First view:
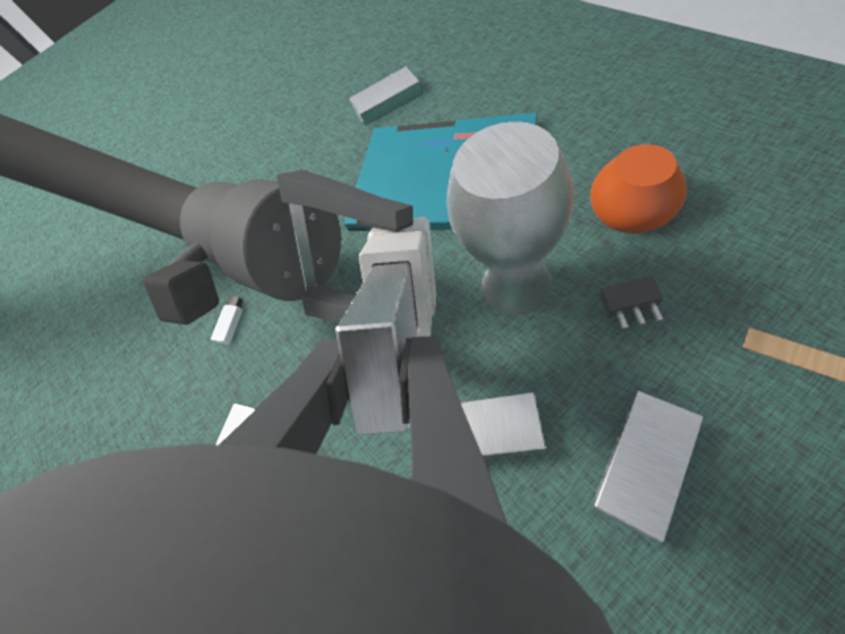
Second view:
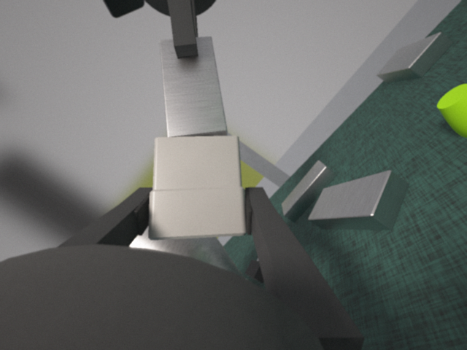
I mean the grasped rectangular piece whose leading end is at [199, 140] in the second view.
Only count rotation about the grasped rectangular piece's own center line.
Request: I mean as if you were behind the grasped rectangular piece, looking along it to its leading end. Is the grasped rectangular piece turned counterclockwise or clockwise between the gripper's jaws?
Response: counterclockwise
